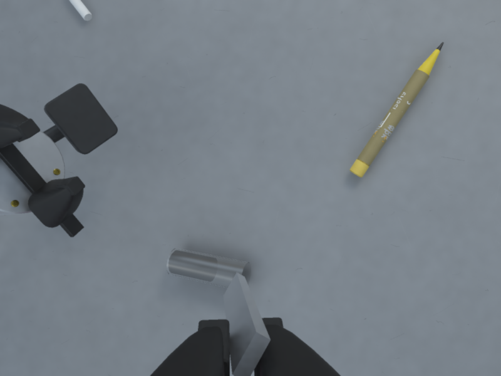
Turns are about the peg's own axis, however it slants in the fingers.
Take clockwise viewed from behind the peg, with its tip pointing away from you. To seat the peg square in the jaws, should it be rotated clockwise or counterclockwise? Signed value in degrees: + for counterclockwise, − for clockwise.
31
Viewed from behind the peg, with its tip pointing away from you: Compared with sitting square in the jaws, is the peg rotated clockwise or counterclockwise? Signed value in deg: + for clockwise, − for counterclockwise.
31
